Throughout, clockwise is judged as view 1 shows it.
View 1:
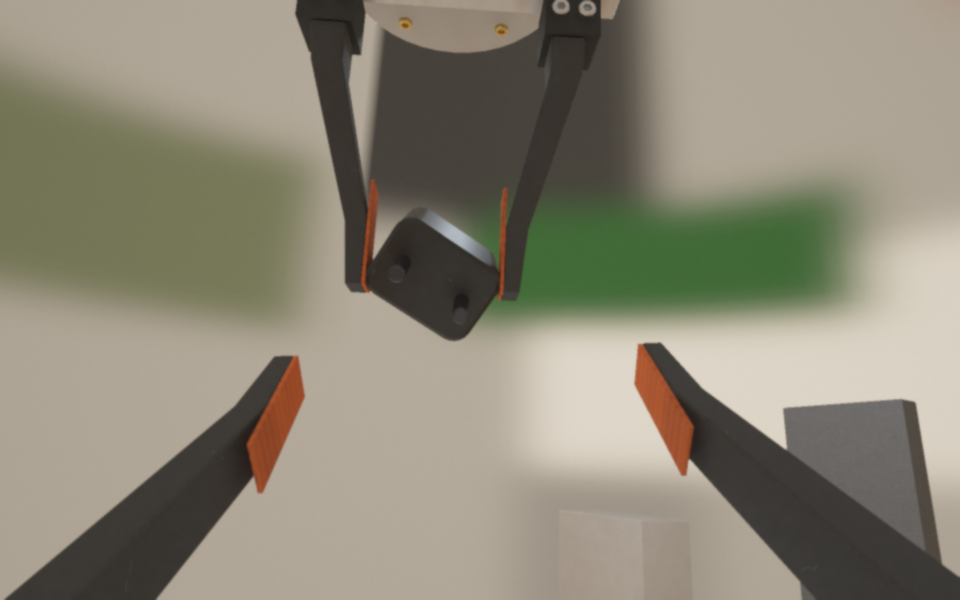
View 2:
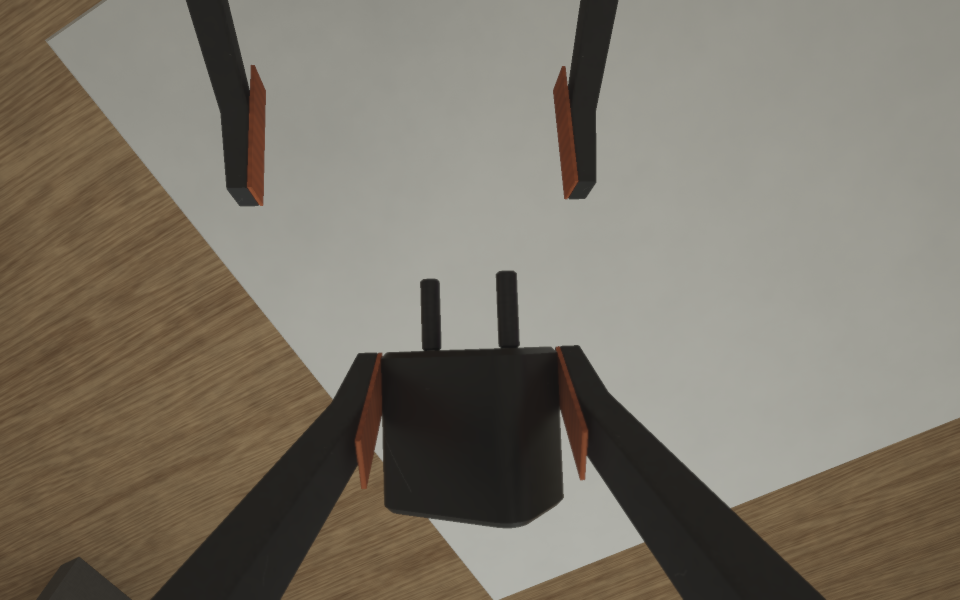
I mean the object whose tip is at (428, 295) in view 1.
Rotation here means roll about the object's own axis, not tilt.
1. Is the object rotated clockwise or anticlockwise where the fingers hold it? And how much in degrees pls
31° clockwise
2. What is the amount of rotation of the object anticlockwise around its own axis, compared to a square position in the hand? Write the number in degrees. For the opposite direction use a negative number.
-31
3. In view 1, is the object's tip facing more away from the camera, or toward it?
toward
